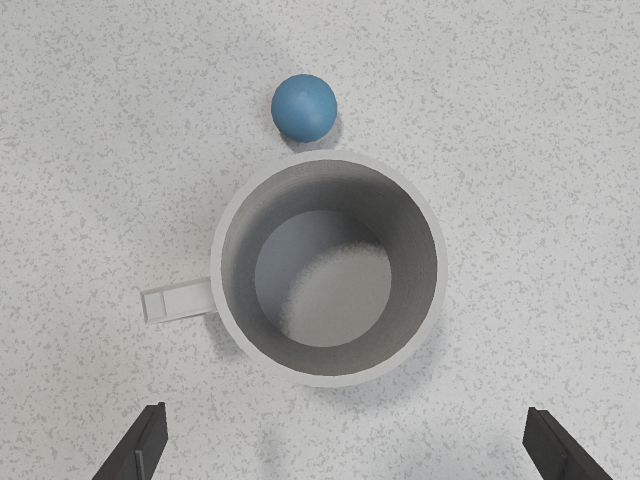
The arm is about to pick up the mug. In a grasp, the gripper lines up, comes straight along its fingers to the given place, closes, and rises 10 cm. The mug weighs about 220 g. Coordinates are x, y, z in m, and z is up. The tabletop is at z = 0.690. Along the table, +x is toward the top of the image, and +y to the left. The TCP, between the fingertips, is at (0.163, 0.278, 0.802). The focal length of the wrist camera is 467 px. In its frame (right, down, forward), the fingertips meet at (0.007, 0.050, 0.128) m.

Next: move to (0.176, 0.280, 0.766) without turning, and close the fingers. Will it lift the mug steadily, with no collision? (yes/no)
no
